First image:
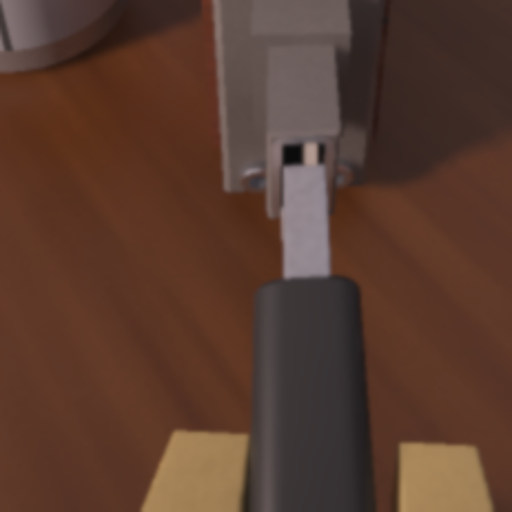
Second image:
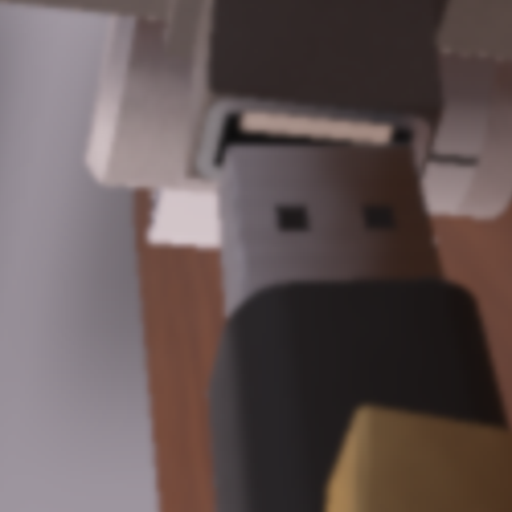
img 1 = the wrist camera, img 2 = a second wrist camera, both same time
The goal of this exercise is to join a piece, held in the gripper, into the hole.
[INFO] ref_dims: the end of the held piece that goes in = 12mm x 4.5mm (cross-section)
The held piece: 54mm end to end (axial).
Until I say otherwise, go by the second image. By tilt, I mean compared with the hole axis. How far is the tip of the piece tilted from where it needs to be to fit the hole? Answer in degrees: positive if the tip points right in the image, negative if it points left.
-7°
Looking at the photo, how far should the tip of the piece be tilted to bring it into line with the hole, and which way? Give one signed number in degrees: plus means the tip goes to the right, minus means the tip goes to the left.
7°
